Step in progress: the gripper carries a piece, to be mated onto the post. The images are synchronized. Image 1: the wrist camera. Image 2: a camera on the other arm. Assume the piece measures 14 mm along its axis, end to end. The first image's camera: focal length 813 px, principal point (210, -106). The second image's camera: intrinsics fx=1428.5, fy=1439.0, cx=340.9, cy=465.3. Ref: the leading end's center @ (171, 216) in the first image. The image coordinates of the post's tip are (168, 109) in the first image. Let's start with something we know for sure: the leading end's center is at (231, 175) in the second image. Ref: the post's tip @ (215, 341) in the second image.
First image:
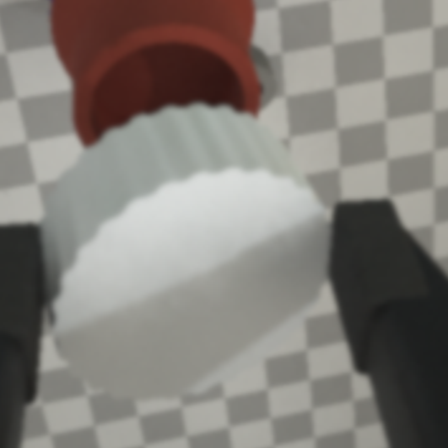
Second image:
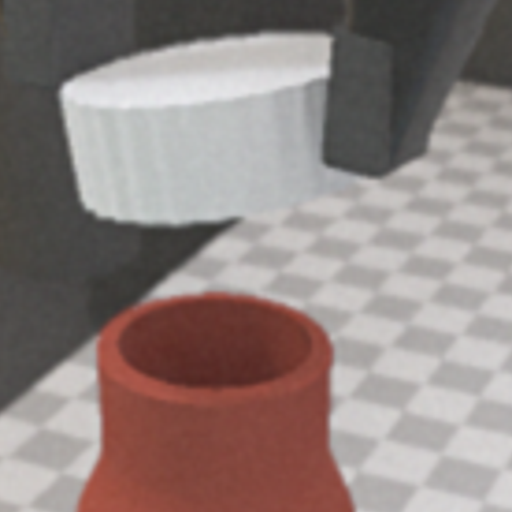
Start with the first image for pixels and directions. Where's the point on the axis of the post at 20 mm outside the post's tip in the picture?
(181, 190)

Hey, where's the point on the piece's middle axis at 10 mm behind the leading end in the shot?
(192, 269)

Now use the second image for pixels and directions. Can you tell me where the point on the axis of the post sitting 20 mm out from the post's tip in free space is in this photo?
(214, 203)

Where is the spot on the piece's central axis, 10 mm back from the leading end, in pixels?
(219, 97)

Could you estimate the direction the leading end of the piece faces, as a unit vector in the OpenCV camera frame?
[0.12, 0.89, 0.44]

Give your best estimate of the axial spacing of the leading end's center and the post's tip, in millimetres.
23.8 mm

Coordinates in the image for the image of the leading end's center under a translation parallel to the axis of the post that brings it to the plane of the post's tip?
(231, 341)

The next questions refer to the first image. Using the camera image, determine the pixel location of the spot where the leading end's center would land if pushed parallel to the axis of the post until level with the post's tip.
(157, 115)

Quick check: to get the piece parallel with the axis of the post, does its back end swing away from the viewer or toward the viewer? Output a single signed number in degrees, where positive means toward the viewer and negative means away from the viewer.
1.8

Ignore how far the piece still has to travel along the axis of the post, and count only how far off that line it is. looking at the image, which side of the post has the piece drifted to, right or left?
left

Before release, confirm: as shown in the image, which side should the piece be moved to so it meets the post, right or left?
Right

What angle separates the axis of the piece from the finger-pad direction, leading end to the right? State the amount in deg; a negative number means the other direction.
-12.6

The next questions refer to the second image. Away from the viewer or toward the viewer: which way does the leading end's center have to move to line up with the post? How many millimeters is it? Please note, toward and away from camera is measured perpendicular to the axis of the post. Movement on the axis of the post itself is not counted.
0.0 mm

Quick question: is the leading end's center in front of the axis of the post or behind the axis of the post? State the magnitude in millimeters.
0.0 mm

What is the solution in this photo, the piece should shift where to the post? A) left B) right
A
